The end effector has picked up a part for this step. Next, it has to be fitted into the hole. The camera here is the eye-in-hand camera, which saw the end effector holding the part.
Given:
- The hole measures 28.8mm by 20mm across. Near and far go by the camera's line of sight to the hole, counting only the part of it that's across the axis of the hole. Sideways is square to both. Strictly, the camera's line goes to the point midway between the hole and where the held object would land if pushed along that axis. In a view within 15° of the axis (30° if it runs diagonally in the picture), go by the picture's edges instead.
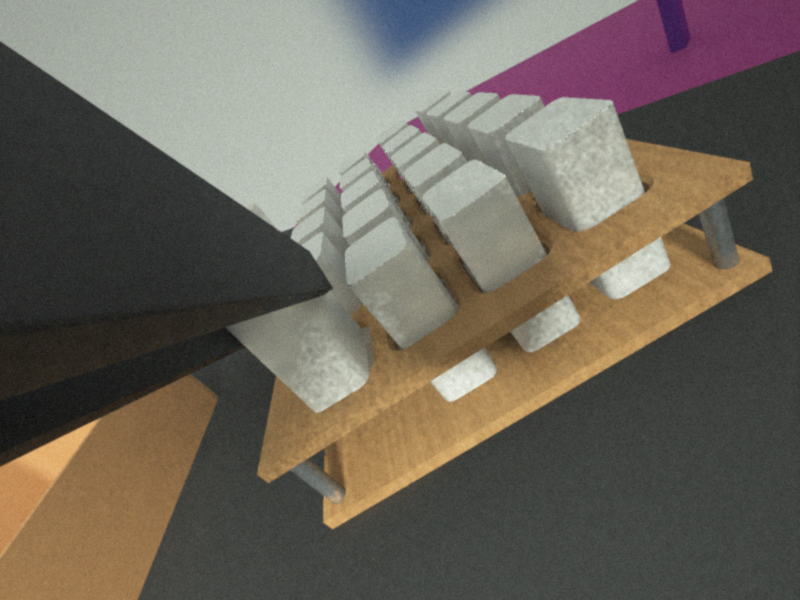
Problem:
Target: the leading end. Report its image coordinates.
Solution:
[340, 368]
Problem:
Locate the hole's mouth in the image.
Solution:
[341, 355]
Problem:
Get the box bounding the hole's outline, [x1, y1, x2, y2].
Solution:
[312, 312, 373, 406]
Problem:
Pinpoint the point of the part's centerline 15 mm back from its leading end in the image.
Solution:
[306, 331]
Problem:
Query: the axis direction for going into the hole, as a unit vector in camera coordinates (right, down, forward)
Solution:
[0.56, 0.70, 0.45]
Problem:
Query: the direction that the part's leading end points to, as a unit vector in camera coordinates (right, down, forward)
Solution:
[0.53, 0.71, 0.45]
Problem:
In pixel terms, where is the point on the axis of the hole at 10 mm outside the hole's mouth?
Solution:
[319, 332]
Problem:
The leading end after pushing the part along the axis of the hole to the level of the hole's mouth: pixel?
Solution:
[341, 369]
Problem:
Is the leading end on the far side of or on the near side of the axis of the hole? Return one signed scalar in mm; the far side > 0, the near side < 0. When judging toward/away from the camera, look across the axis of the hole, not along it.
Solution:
-6.1
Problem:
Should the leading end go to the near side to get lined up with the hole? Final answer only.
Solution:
no
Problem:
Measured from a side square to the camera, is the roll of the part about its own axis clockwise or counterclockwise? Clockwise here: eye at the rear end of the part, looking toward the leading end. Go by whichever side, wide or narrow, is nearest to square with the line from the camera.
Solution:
clockwise
